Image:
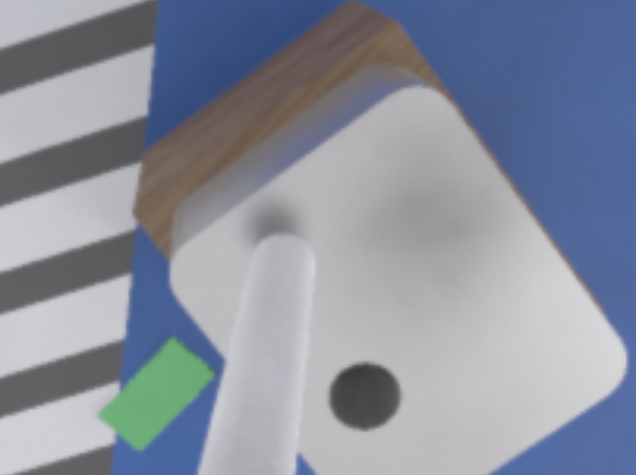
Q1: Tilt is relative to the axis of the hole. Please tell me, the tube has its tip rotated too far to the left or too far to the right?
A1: Too far to the right.

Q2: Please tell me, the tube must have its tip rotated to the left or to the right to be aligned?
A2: To the left.

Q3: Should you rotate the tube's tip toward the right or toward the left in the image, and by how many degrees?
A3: Toward the left, 9°

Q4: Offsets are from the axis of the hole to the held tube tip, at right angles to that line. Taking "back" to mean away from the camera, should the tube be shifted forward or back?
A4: back

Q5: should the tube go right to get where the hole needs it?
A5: yes

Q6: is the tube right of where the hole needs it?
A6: no
